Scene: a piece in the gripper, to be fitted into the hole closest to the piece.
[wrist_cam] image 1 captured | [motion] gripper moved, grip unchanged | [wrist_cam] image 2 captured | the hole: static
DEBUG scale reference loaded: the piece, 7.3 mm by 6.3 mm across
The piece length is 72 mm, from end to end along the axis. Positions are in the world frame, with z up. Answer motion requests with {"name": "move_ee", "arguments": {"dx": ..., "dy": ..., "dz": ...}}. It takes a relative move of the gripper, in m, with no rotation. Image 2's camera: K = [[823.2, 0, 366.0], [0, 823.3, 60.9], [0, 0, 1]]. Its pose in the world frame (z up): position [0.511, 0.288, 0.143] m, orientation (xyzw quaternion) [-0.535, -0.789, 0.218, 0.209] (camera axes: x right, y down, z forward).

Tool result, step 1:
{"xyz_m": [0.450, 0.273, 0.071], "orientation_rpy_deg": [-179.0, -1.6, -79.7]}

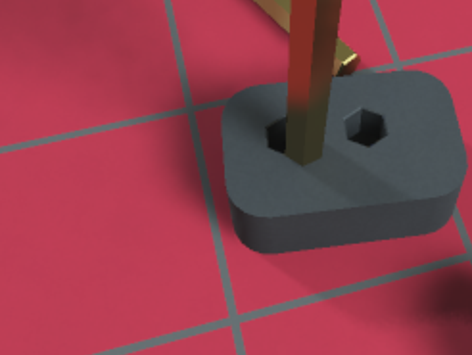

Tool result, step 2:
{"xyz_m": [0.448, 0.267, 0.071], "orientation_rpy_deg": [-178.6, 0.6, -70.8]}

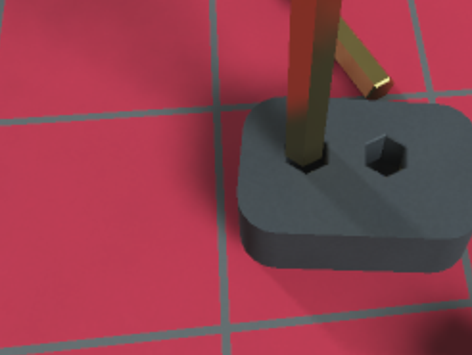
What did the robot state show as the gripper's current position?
[0.448, 0.267, 0.071]
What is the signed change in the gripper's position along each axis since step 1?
[-0.002, -0.006, 0.000]
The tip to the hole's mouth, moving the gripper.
{"name": "move_ee", "arguments": {"dx": 0.000, "dy": 0.001, "dz": 0.000}}
